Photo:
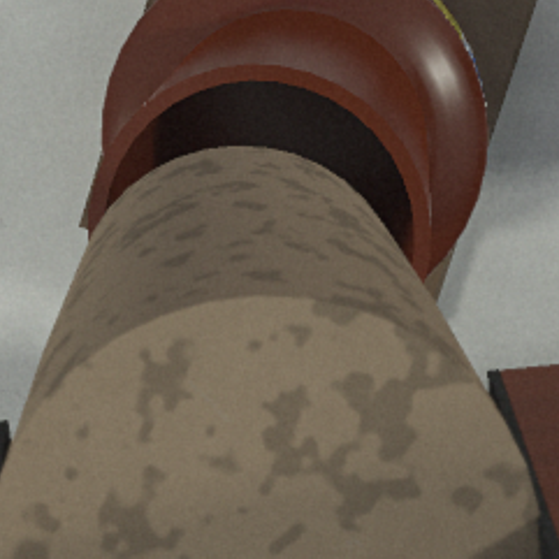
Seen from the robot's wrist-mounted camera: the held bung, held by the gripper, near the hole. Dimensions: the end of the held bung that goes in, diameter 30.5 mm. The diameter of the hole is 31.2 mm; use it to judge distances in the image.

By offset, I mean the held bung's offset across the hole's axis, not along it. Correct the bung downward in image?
Yes

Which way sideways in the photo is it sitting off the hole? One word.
right

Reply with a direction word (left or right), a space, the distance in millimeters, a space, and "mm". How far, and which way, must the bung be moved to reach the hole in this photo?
left 1 mm

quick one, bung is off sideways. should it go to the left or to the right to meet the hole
to the left

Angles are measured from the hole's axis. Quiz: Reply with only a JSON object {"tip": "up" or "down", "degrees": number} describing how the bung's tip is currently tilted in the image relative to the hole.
{"tip": "up", "degrees": 2}

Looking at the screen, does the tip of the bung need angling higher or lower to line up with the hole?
Lower

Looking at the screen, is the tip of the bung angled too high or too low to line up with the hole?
Too high

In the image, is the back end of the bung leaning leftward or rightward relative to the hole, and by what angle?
Rightward, 7°

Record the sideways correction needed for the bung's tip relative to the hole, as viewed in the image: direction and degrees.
Right, 7°

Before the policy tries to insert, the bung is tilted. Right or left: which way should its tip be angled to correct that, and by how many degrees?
Right, 7 degrees
